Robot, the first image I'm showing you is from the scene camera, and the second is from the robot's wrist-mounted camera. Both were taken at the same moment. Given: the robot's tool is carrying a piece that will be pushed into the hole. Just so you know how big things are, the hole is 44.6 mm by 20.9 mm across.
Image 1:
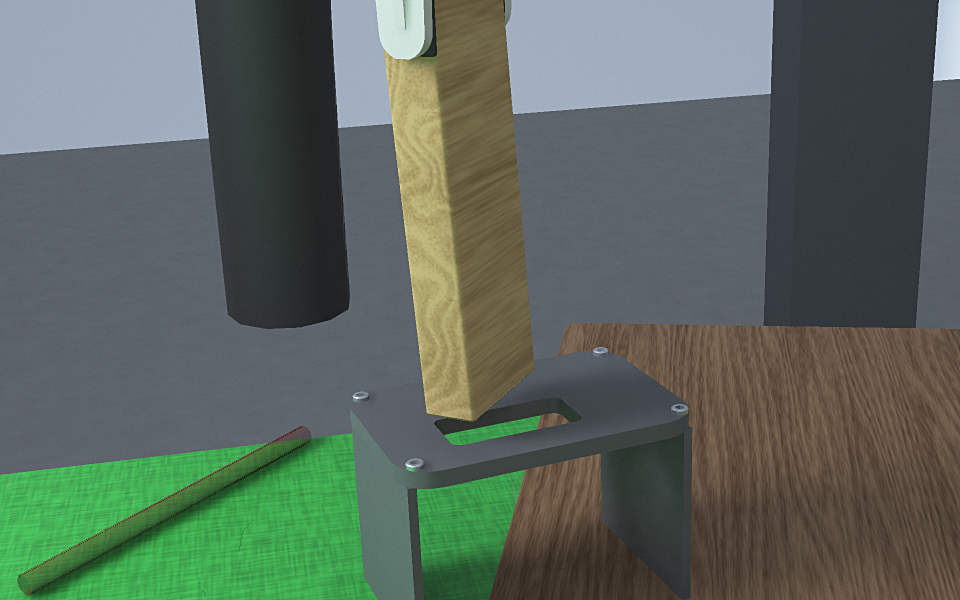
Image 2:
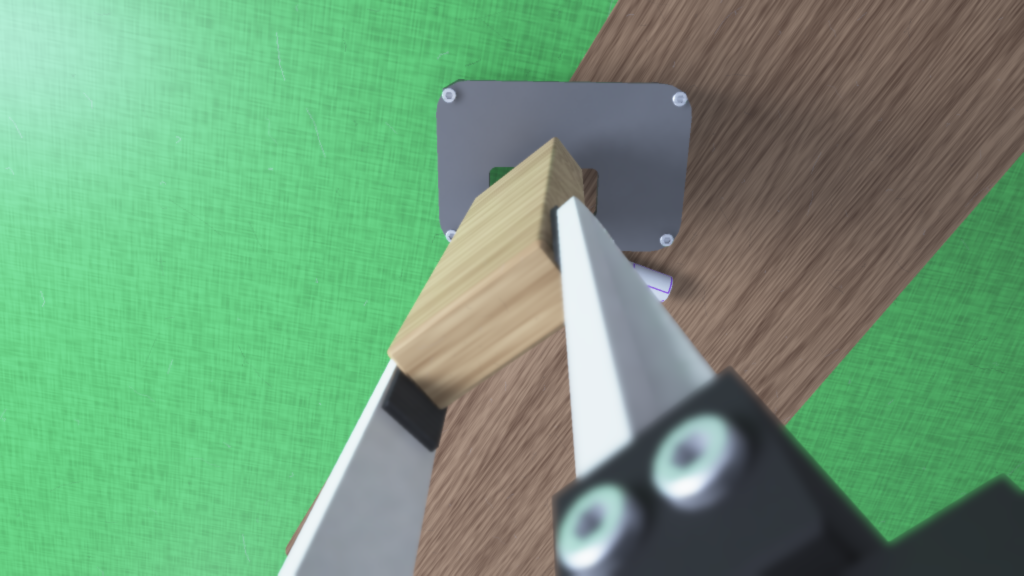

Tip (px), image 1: [482, 393]
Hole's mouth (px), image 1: [507, 420]
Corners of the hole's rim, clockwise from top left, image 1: [431, 421], [557, 396], [585, 419], [453, 446]
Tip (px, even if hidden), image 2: [527, 185]
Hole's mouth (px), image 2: [543, 193]
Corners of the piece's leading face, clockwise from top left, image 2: [477, 199], [555, 139], [579, 170], [501, 229]
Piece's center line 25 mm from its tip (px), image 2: [523, 200]
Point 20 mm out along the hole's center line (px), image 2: [544, 204]
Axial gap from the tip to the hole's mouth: 8.8 mm
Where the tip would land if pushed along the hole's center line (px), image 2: [528, 181]
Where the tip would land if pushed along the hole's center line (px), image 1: [483, 418]

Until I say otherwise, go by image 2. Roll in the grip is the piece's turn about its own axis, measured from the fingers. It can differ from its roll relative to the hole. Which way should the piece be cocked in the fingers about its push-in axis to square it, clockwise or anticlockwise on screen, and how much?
anticlockwise, 4°

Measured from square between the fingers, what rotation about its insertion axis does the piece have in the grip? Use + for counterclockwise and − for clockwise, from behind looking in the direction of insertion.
-4°

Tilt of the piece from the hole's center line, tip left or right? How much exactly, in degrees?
Right, 3 deg

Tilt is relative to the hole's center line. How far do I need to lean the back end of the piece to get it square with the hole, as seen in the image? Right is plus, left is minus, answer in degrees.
3°

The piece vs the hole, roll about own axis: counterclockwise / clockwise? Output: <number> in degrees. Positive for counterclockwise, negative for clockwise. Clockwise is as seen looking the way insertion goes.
39

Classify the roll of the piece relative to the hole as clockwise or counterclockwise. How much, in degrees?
Counterclockwise, 39 deg

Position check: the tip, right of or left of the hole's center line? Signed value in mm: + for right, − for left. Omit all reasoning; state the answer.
-6.3

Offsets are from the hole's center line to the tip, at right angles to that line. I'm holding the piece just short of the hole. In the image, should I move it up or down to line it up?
down

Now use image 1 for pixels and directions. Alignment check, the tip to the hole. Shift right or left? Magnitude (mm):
Right, 7.7 mm

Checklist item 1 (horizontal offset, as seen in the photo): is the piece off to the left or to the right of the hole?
Left

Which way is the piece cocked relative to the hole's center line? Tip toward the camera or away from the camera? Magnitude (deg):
Away, 1 deg
